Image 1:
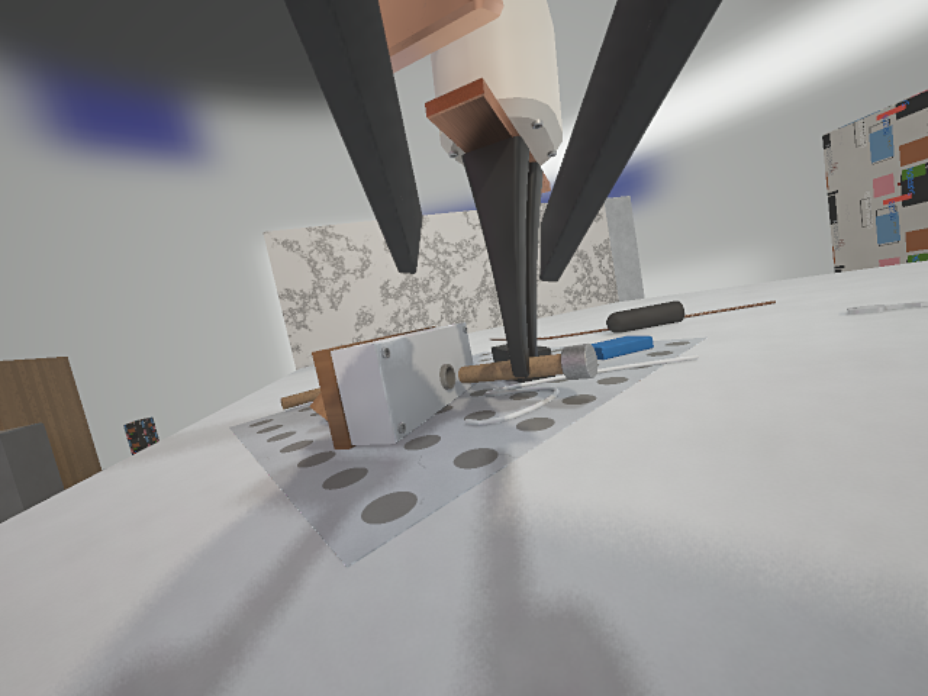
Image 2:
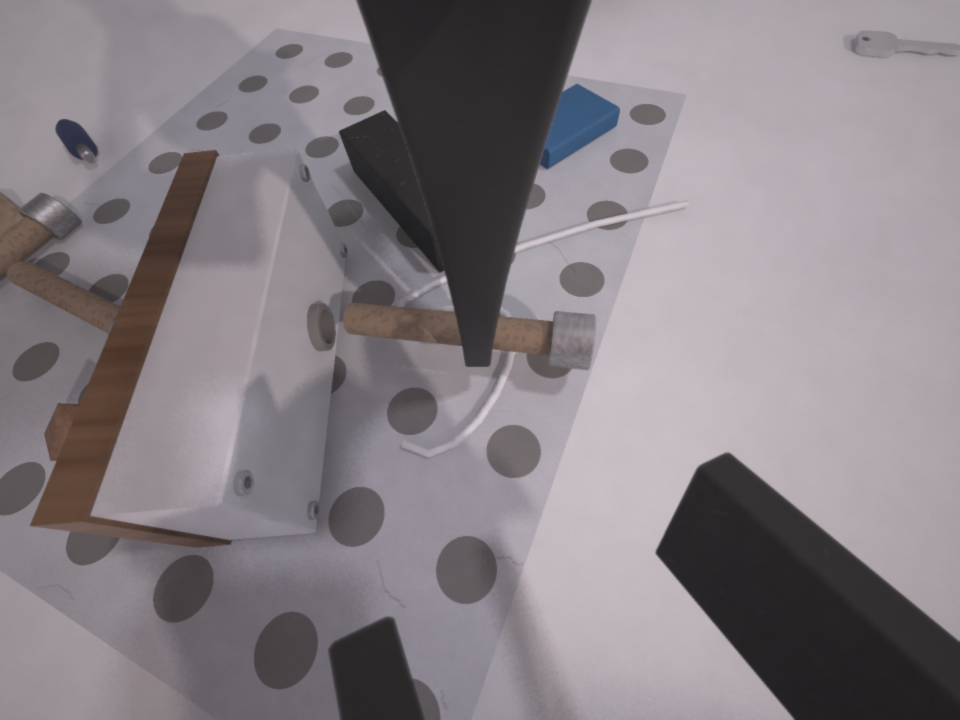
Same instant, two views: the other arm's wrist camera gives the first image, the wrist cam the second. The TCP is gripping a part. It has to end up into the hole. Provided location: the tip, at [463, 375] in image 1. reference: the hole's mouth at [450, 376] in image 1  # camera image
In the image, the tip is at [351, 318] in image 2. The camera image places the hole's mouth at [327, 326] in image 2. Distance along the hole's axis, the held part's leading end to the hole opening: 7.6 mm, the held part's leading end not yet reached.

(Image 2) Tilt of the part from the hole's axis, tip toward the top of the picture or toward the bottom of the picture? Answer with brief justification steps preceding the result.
Tip at [351, 318]
50 mm back along its center line: [497, 333]
If it were straight, that would be at [499, 304]
The difference has a component of 27.8 px toward the bottom of the picture
At about 3.1 px/mm, that's 27.8 / 3.1 = 9.0 mm
Its rear end leans asin(9.0 / 50) = 10° that way, so its tip points toward the top of the picture
Final answer: up

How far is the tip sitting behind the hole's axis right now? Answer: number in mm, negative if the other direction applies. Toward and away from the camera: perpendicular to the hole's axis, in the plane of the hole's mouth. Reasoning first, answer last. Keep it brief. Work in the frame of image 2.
Image 2: tip at [351, 318], hole at [327, 326]
Image 1: tip at [463, 375], hole at [450, 376]
Let g be the gap along the axis, d the offset away from image 2's camera, and s the offset downward in image 2
s ≈ -2.0 mm
In image 2 it looks 8.0 mm out along the axis: 0.93 g + 0.36 d = 8.0
In image 1 it looks 0.3 mm across the axis (down is positive): 0.7 d + 0.72 s = 0.3
Solving: g = 7.6 mm, d = 2.5 mm
Final answer: 2.5

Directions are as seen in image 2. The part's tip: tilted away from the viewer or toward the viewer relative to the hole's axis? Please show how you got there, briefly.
If it were straight, the part would be seen about 72° from end-on
It's seen about 62° from end-on
Its rear end leans 72 - 62 = 10° toward the viewer, so its tip points away from the viewer
Final answer: away
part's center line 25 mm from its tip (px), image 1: [497, 371]
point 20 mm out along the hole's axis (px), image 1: [480, 372]
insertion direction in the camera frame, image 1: [-0.91, 0.14, 0.39]
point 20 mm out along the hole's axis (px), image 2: [386, 321]
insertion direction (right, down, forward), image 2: [-1.00, 0.09, 0.03]
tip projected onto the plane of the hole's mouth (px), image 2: [329, 320]
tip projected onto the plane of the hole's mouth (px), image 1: [452, 376]

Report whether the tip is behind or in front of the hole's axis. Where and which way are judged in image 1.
behind
